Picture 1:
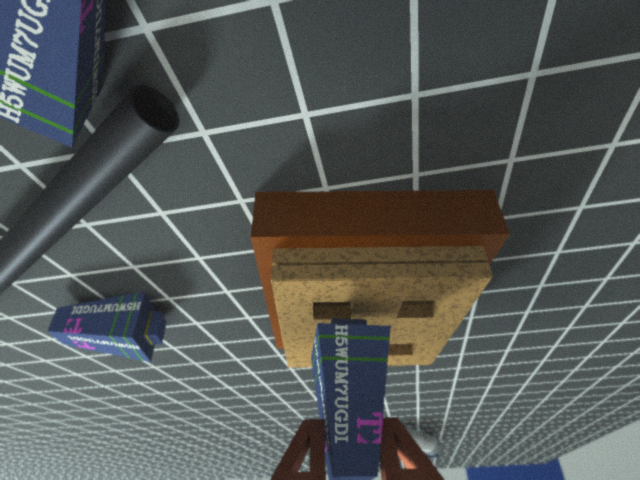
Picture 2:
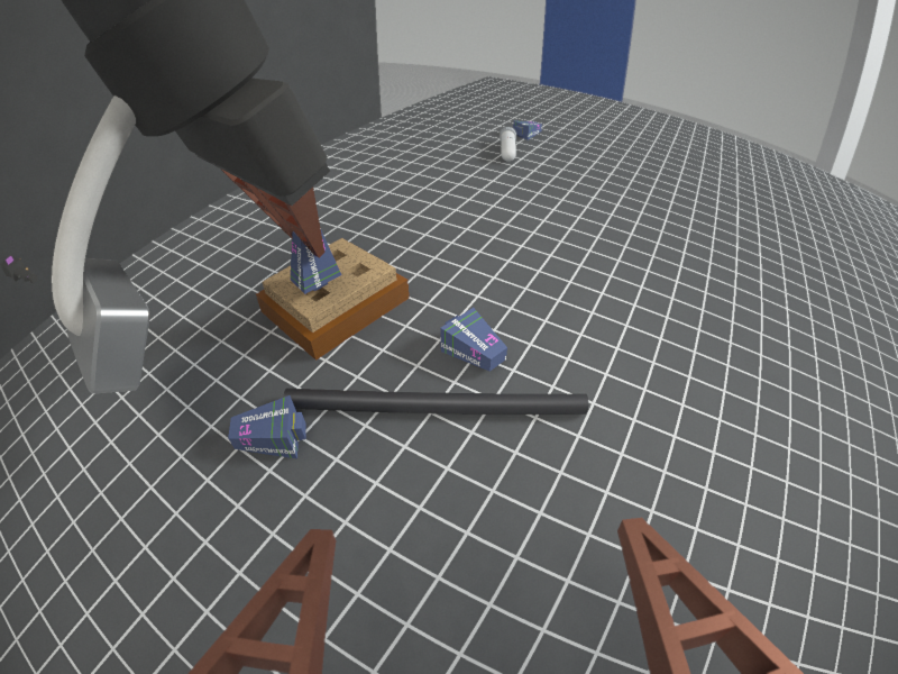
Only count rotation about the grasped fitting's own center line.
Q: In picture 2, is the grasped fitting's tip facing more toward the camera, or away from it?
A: away
